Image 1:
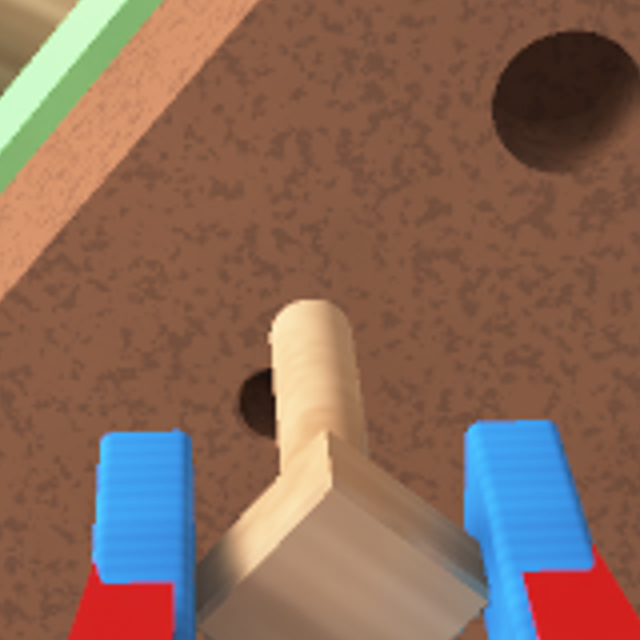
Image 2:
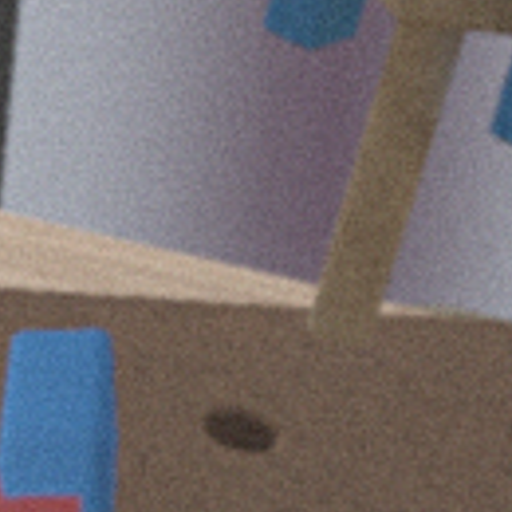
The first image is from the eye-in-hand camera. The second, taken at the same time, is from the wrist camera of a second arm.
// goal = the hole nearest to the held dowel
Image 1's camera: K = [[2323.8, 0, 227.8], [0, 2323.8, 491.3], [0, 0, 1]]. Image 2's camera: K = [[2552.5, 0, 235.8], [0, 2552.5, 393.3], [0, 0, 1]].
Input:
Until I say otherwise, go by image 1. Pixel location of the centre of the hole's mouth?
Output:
(281, 405)
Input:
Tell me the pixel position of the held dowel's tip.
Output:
(311, 336)
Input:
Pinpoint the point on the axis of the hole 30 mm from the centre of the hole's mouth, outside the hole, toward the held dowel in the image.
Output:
(299, 609)
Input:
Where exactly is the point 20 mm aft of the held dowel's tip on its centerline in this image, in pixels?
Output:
(324, 456)
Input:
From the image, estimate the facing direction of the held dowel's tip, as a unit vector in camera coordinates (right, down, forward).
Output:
[-0.02, -0.48, 0.88]
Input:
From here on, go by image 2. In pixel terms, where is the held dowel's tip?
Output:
(339, 330)
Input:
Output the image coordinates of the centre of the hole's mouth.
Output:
(242, 429)
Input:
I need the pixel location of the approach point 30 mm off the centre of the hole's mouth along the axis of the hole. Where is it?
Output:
(319, 146)
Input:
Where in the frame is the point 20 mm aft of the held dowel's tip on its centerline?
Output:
(396, 142)
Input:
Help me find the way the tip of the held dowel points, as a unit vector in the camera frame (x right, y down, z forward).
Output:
[-0.25, 0.86, 0.46]
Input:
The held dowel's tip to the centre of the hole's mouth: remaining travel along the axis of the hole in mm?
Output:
8 mm
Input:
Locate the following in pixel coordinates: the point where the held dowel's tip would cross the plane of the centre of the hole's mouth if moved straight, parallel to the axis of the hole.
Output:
(318, 402)
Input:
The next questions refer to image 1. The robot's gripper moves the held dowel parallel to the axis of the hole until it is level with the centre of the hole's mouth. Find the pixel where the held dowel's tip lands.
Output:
(305, 289)
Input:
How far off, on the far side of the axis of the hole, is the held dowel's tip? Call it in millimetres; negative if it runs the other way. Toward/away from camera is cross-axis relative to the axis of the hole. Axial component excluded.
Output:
-11
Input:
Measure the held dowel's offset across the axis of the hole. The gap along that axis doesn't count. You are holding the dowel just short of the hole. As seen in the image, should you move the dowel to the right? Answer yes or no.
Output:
No
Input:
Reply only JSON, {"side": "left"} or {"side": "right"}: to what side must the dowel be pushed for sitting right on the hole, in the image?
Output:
{"side": "left"}
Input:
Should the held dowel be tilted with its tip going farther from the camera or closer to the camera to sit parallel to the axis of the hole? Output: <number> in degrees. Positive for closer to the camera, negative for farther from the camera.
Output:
3
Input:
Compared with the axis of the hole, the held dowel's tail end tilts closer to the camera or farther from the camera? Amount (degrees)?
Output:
3° closer
